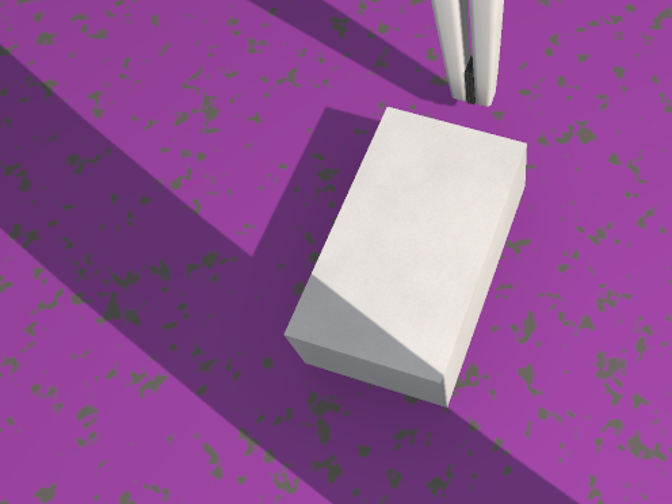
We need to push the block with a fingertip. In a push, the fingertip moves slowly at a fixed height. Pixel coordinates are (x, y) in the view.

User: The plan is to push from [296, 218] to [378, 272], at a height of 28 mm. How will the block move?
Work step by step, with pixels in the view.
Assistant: In the view, it goes mostly right.
The center of mass is at [416, 252]. Projected to the push's height, it's at [413, 238].
The push's line passes below the center of mass.
Pushing right, below the center of mass, turns it counterclockwise.
Answer: It slides, and turns counterclockwise by about 25° (seen from above).
